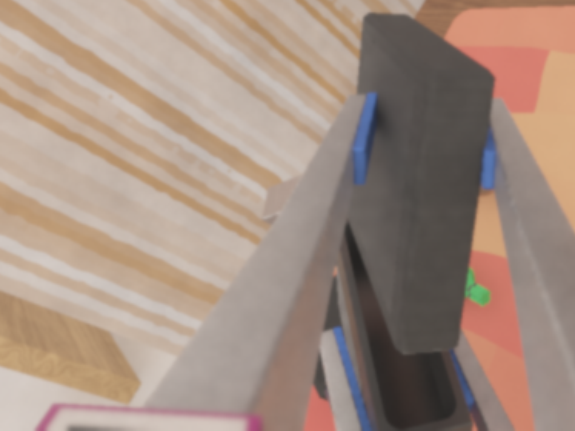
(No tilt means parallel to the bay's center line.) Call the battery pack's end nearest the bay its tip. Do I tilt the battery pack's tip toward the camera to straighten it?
No.
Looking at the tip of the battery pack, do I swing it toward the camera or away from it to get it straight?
Away
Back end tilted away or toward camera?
away
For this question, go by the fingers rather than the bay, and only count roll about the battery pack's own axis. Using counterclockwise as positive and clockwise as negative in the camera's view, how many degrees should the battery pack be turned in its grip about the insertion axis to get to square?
-18°
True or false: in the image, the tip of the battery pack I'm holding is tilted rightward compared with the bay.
False
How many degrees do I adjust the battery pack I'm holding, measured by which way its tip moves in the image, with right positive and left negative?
4°
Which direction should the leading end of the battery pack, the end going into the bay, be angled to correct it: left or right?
right
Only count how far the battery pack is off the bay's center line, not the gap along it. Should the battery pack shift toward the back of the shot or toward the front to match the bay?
Toward the back
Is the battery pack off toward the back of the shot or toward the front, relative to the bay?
Toward the front
